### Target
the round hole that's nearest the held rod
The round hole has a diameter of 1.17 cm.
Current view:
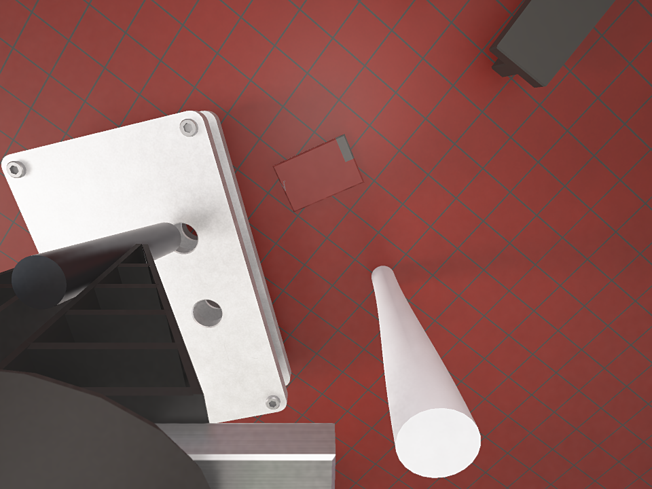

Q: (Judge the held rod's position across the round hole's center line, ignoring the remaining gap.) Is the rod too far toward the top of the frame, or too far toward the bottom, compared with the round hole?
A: Too far toward the top
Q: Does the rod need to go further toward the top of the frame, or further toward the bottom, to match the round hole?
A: Further toward the bottom
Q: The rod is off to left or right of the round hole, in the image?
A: Left
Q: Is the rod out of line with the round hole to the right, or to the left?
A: left
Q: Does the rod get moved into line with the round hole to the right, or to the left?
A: right
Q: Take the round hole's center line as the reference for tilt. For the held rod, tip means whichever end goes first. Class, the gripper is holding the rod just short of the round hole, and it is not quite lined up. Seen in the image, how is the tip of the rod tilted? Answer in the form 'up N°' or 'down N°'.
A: down 8°
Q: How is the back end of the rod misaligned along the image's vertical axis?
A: Tilted up
